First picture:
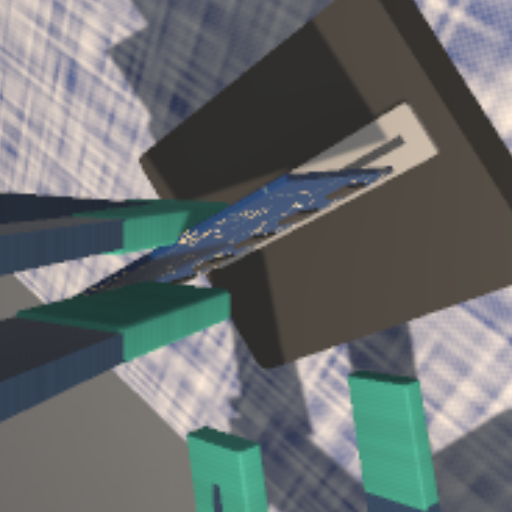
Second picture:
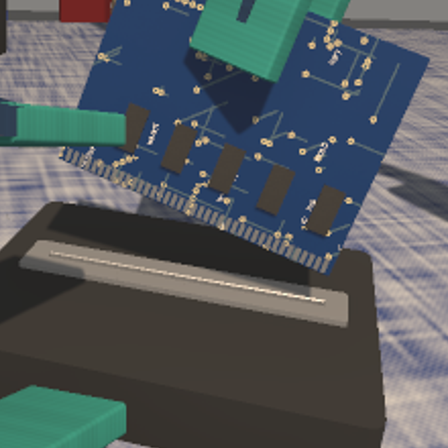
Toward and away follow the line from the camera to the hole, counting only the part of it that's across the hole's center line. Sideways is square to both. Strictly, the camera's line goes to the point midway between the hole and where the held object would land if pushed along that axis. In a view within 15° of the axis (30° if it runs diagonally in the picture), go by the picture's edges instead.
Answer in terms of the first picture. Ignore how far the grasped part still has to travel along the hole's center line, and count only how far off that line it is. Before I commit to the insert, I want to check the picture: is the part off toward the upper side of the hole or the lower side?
It's off toward the lower side in the picture.

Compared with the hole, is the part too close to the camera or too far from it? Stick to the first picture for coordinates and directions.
Too close

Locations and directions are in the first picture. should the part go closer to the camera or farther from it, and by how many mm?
farther from the camera, 1.4 mm

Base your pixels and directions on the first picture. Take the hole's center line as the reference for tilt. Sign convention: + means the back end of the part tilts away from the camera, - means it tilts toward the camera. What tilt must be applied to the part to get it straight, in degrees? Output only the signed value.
+16

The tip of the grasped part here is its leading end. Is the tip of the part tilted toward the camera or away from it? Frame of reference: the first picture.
away

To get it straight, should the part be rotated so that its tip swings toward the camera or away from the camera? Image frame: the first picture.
Toward the camera

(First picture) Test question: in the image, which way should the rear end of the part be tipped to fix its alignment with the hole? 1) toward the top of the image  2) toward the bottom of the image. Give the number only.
2

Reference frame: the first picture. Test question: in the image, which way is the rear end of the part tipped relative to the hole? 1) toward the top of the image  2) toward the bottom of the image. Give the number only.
1

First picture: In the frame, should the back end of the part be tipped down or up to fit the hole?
down

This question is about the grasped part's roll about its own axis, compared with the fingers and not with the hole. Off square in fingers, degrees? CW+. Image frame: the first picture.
-28°

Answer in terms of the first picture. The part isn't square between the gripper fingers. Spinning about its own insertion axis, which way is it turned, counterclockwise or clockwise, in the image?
counterclockwise
